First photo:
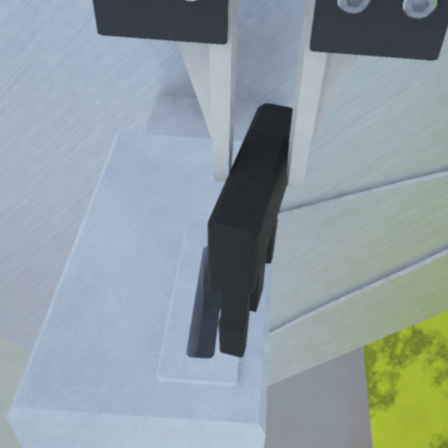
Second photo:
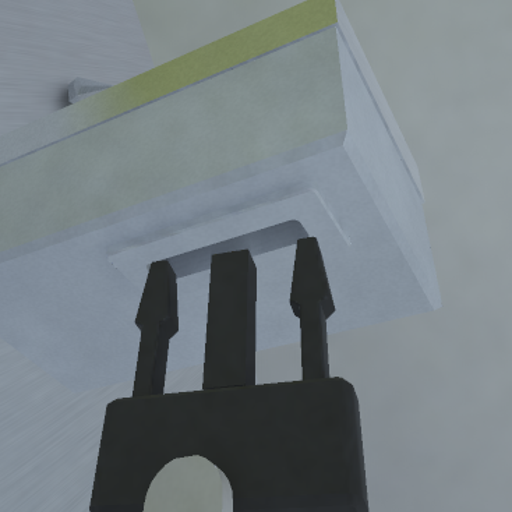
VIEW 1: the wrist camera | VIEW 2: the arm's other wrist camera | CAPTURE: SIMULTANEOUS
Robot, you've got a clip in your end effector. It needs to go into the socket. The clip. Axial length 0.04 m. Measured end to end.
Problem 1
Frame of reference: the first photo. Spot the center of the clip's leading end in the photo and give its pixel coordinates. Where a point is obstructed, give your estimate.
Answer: [248, 299]
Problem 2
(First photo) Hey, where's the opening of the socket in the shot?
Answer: [208, 297]
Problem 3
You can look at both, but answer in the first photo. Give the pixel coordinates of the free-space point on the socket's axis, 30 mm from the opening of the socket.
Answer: [207, 209]
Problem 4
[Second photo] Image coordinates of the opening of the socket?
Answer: [224, 252]
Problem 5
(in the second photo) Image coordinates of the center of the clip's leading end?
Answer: [234, 259]
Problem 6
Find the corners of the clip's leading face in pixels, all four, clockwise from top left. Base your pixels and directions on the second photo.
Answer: [149, 262], [315, 236], [322, 255], [160, 279]
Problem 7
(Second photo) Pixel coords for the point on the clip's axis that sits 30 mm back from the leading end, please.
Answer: [226, 439]
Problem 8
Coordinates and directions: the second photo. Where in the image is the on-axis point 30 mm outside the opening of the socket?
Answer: [216, 405]
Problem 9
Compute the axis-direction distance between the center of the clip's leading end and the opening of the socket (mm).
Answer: 10.9 mm
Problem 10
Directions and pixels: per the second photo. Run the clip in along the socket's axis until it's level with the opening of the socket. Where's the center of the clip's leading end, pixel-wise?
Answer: [236, 208]
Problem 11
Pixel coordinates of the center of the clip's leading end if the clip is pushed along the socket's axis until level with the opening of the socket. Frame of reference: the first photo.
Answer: [246, 327]
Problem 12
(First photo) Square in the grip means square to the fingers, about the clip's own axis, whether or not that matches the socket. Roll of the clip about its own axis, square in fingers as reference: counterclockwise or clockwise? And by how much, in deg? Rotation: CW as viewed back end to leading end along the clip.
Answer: clockwise, 11°
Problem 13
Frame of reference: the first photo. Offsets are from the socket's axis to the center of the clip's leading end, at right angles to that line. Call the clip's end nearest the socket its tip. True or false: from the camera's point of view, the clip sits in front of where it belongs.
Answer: True
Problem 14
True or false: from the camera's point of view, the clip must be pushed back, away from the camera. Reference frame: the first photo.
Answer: True
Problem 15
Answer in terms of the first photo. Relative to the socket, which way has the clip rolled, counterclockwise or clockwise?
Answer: clockwise
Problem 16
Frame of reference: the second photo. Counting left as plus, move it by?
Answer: 1.7 mm
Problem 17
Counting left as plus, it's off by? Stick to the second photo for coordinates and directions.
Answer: -1.7 mm
